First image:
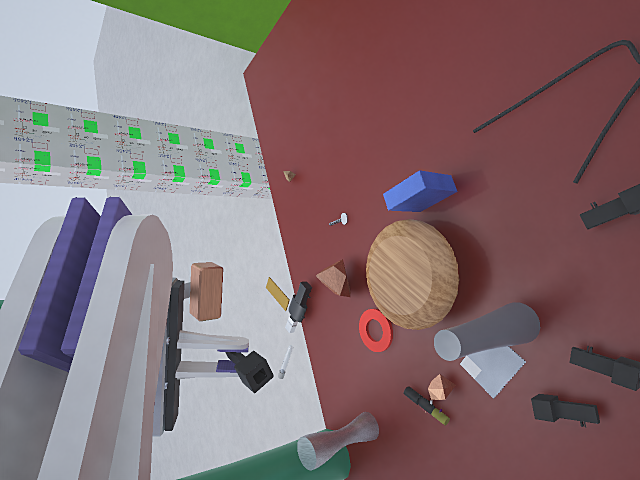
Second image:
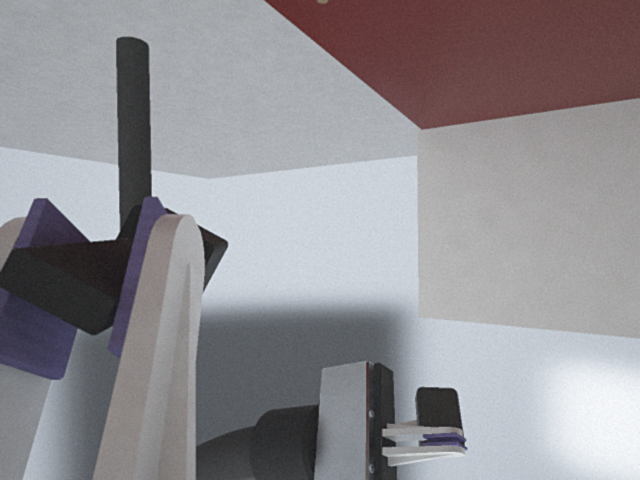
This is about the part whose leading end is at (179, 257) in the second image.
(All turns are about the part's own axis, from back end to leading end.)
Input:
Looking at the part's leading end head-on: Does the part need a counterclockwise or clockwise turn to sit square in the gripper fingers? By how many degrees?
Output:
30 deg clockwise
